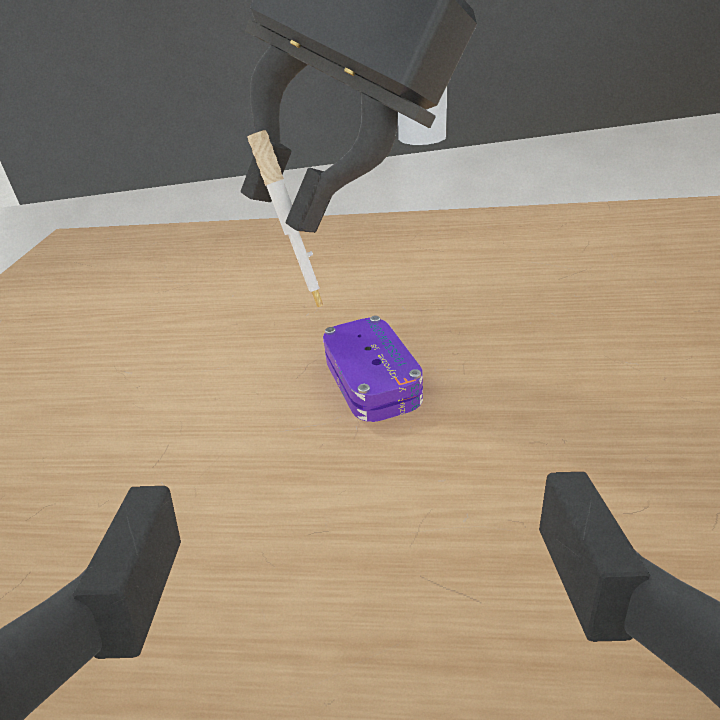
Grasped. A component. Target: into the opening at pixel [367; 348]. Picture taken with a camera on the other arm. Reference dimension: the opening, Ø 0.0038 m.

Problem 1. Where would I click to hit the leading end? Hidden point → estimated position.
[320, 305]
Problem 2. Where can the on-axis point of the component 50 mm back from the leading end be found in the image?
[287, 216]
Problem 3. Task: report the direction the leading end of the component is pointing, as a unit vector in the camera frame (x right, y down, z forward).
[0.32, 0.89, 0.33]
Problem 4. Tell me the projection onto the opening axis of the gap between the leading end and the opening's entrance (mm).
13.3 mm
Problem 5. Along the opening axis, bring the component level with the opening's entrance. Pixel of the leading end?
[323, 326]
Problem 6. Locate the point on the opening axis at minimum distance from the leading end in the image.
[366, 327]
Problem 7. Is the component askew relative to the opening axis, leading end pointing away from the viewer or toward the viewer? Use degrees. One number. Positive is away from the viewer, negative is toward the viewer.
-17
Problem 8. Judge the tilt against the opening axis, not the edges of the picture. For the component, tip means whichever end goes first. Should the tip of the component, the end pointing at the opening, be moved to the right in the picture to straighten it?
No
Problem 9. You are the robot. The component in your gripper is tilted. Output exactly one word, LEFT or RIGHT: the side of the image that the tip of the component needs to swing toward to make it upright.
LEFT
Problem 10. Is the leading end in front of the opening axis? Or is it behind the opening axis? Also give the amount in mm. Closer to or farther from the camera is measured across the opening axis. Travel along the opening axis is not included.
behind, 26.2 mm
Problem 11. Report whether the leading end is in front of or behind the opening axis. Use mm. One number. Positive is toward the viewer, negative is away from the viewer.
-26.2
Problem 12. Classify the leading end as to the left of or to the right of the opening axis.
left
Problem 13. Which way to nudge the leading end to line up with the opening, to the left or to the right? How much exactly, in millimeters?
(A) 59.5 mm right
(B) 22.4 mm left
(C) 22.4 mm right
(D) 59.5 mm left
C
